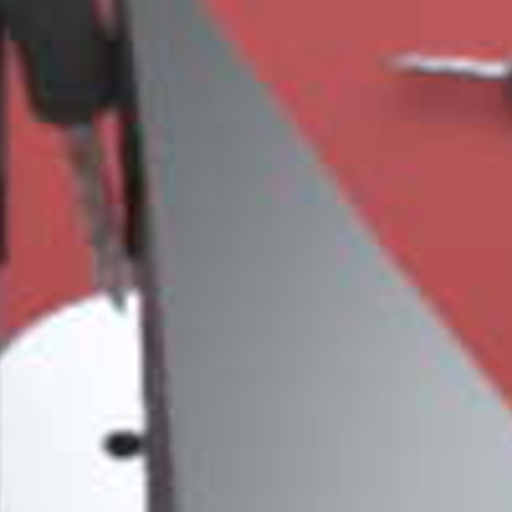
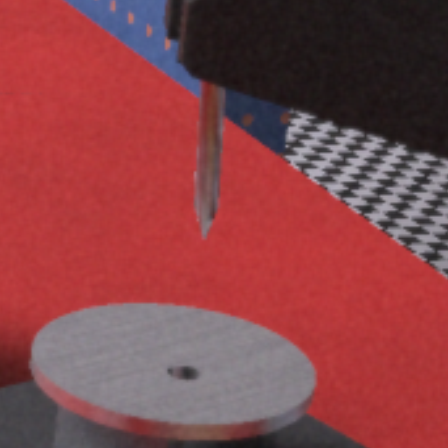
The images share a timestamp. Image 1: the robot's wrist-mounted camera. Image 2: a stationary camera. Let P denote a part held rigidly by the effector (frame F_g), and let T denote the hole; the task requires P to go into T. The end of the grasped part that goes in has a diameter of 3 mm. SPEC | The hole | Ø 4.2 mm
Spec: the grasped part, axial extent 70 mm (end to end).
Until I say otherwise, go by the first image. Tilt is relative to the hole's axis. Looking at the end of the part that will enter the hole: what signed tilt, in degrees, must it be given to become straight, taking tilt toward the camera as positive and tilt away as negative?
-4.7°
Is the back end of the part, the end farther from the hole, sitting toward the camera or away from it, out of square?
Away from it
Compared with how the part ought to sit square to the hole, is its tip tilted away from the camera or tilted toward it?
Toward it
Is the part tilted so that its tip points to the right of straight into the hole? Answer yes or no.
yes
